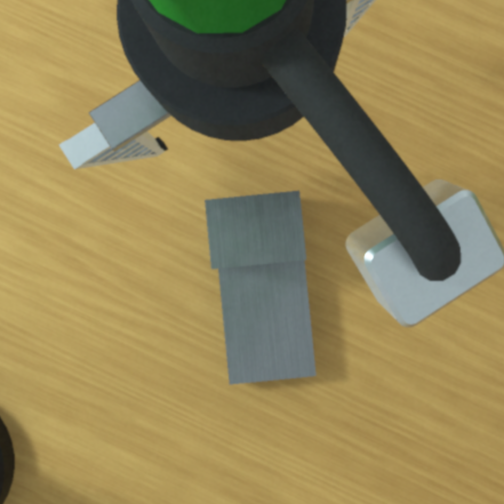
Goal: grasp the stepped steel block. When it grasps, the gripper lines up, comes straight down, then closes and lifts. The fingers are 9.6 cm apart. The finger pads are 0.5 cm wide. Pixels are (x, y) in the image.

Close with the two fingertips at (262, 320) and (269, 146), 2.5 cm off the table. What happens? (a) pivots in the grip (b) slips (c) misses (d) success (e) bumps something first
d
